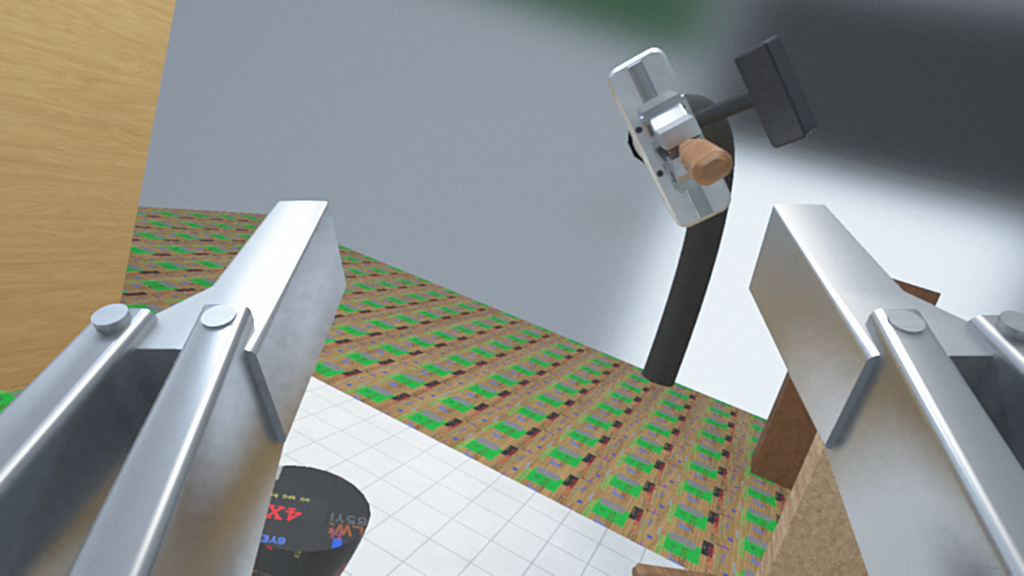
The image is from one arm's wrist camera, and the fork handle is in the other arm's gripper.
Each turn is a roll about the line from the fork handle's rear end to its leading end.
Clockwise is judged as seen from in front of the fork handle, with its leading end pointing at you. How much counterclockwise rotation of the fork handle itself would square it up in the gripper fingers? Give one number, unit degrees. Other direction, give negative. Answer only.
-6
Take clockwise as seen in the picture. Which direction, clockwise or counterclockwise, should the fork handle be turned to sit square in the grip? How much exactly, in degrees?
Clockwise, 6°
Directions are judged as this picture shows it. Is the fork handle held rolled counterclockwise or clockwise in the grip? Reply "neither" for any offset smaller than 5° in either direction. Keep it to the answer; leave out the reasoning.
Counterclockwise
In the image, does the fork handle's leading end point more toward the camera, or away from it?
Toward
